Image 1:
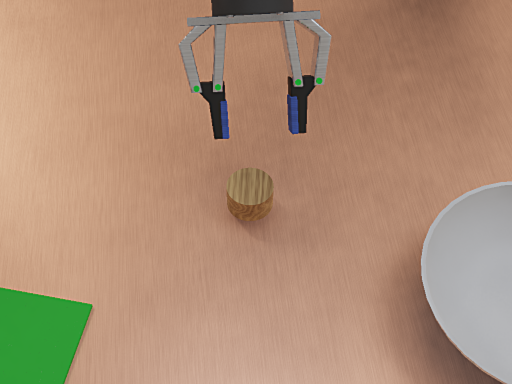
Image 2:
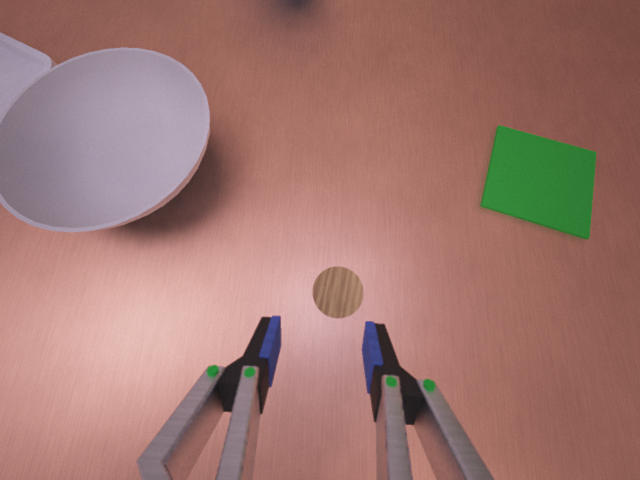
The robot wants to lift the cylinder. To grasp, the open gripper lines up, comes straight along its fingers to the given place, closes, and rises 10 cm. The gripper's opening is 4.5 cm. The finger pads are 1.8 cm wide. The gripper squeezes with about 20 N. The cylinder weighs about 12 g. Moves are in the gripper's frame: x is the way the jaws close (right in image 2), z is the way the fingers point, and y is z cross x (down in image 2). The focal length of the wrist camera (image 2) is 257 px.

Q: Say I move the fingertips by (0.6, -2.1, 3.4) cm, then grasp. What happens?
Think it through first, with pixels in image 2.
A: Open fingertips: (299, 266) and (370, 270)
Their height above the table: 3.5 cm
Way in: clear.
Between the pads: nothing. They close 1.2 cm short of it.
Answer: The fingers miss it, and close on air.
